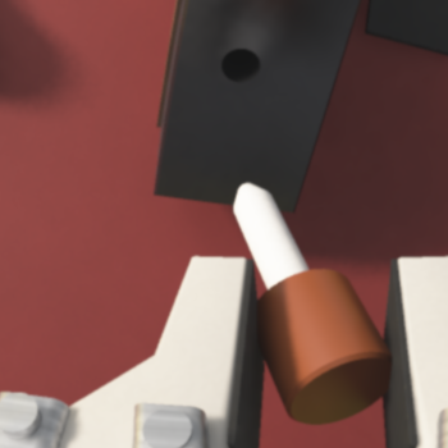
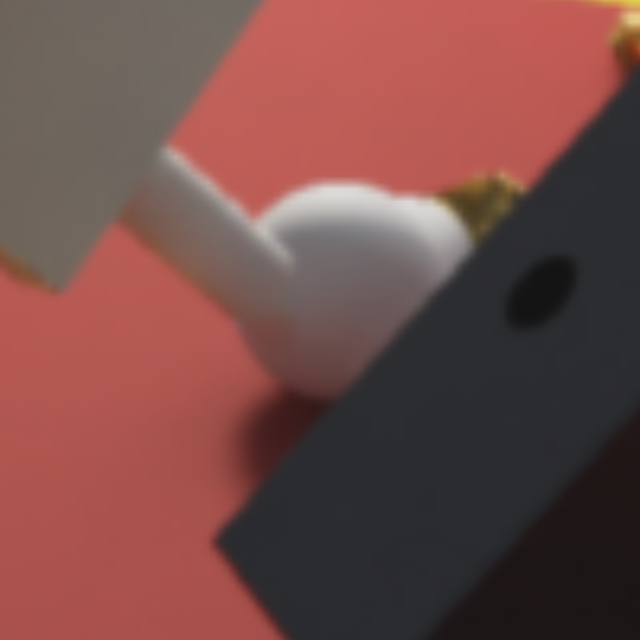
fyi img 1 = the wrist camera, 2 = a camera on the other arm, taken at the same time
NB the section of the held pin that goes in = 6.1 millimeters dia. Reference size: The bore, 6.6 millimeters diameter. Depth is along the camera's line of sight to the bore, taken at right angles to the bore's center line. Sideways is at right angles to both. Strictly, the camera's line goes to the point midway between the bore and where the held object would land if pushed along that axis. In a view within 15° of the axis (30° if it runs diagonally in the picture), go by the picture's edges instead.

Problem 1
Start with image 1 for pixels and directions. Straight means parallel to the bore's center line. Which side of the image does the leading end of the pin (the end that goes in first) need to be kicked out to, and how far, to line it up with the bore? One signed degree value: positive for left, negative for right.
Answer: -14°

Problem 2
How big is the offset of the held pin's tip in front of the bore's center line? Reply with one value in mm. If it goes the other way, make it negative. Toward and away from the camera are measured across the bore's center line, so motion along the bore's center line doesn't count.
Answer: -13

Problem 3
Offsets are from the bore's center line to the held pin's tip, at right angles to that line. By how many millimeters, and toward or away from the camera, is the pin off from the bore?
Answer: 13 mm away from the camera.
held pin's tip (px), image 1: (246, 190)
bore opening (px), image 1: (240, 65)
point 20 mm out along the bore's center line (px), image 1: (245, 135)
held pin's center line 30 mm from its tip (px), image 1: (316, 336)
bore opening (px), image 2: (540, 292)
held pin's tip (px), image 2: (282, 306)
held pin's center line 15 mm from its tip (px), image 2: (163, 203)
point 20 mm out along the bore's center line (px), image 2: (357, 139)
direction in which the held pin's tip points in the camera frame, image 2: [0.64, 0.46, 0.62]
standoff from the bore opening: 17 mm
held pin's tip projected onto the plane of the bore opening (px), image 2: (442, 433)
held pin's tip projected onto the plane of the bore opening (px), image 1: (242, 127)
